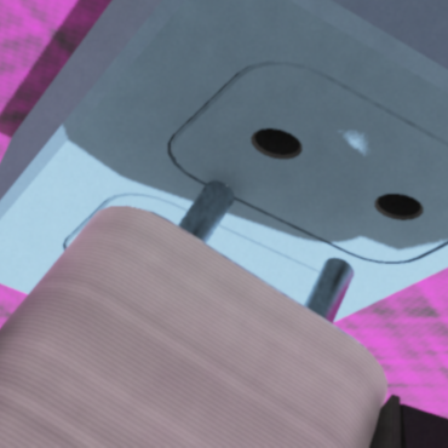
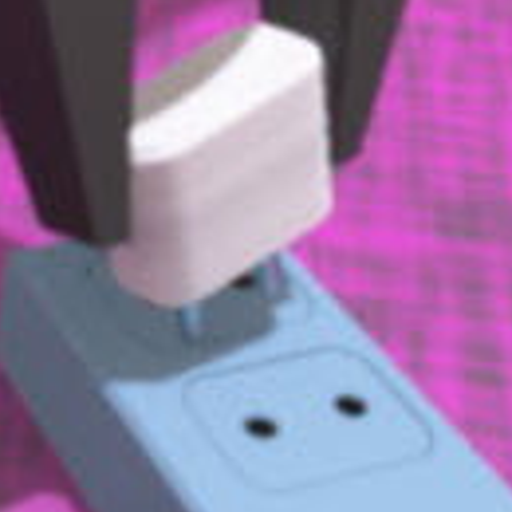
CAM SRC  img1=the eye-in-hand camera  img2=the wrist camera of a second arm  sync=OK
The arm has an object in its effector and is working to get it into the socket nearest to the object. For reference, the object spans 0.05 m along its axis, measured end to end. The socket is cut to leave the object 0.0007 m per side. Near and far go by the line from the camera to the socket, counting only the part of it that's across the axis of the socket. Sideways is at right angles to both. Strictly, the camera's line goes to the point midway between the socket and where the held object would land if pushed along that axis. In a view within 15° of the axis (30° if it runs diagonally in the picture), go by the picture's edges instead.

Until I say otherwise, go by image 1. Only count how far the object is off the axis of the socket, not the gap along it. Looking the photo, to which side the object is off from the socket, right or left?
Left
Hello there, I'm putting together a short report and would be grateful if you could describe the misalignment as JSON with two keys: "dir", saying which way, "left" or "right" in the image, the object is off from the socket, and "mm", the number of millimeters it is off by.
{"dir": "left", "mm": 6.0}
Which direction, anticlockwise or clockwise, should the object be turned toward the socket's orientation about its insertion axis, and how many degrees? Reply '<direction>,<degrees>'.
clockwise,11
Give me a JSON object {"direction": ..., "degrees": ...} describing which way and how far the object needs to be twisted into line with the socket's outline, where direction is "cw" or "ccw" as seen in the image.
{"direction": "cw", "degrees": 11}
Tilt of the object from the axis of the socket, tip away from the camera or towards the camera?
away
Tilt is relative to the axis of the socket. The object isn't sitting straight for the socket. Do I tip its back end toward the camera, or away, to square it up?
Away
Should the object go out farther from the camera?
No
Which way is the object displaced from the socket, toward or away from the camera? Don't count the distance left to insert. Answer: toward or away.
away
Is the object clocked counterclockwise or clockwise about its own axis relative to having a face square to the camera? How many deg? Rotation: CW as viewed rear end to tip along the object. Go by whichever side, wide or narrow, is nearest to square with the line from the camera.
4° clockwise
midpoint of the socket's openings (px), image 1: (339, 176)
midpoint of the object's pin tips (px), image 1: (280, 229)
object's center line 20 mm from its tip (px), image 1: (217, 340)
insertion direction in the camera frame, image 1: [0.16, -0.77, 0.62]
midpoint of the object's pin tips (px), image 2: (231, 313)
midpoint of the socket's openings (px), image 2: (198, 288)
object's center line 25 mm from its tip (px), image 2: (216, 206)
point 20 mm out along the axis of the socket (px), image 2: (221, 204)
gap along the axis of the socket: 0.32 cm
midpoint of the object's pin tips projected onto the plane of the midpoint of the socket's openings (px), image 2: (227, 326)
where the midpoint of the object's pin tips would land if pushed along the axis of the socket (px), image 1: (285, 209)
